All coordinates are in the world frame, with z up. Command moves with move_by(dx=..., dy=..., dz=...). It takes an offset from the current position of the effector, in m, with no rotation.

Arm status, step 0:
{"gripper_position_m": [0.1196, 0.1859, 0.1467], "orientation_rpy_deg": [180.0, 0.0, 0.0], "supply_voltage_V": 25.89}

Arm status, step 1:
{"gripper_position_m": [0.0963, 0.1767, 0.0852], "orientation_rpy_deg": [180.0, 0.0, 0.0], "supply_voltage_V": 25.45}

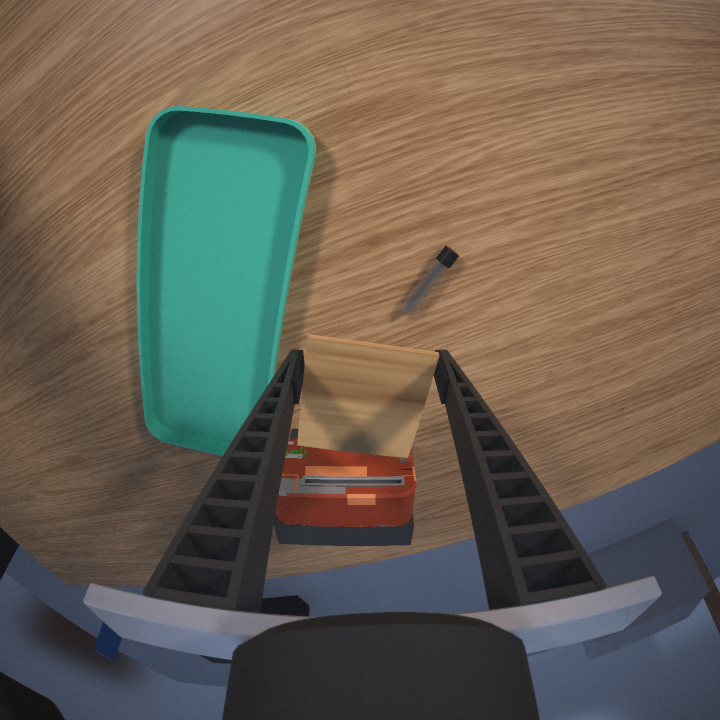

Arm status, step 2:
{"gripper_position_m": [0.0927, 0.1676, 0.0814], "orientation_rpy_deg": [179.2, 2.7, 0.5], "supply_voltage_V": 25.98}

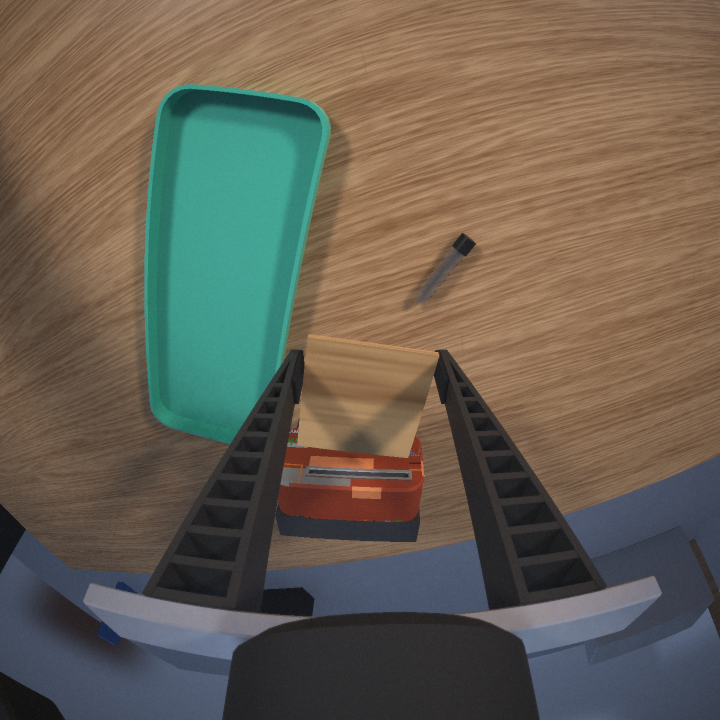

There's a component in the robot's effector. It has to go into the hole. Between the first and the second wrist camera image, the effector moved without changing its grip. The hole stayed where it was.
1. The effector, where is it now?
[0.0927, 0.1676, 0.0814]
